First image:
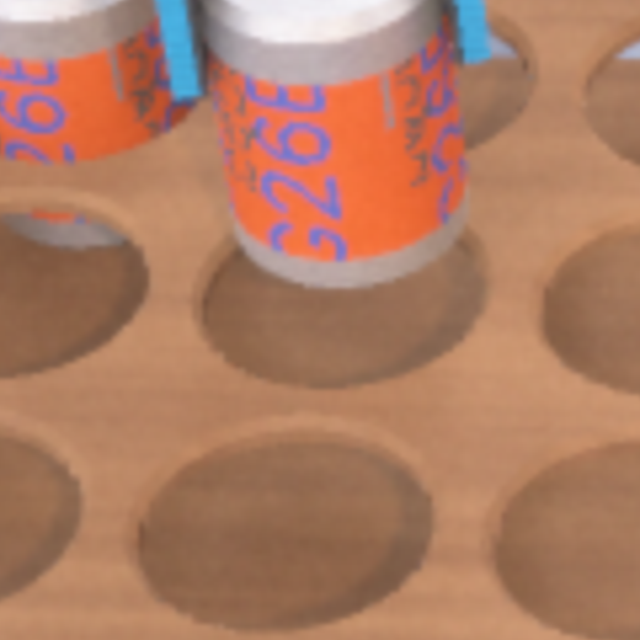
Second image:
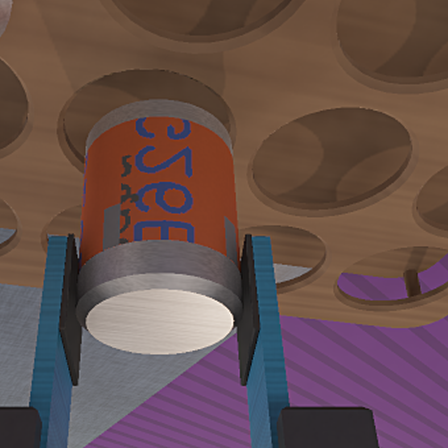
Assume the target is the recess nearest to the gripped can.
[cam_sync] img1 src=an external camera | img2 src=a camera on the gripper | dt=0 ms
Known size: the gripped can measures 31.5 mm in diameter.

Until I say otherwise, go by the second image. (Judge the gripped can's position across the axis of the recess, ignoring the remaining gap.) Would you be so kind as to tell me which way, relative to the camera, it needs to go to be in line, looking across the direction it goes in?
Away from the camera

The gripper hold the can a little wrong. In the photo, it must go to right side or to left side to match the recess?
Left side
